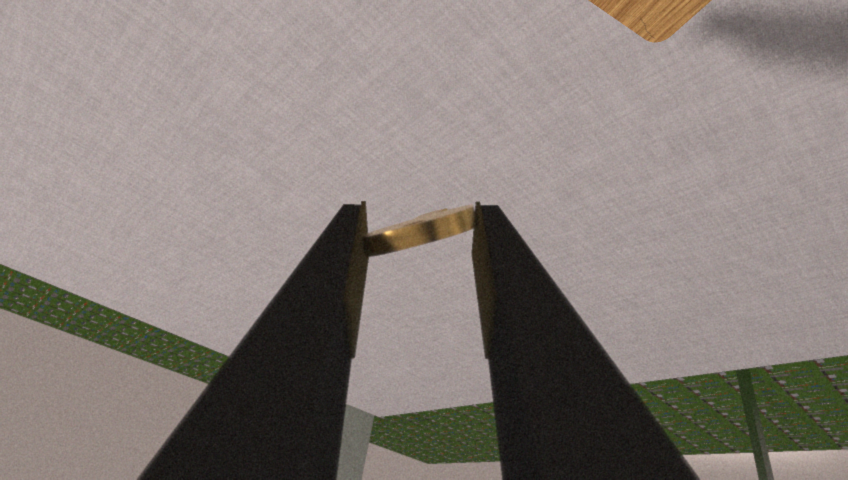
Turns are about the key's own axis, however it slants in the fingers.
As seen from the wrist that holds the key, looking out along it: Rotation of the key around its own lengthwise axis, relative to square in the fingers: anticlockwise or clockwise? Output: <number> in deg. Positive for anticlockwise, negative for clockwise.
15.9

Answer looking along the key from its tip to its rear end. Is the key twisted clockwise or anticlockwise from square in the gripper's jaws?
clockwise

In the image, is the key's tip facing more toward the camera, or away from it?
away
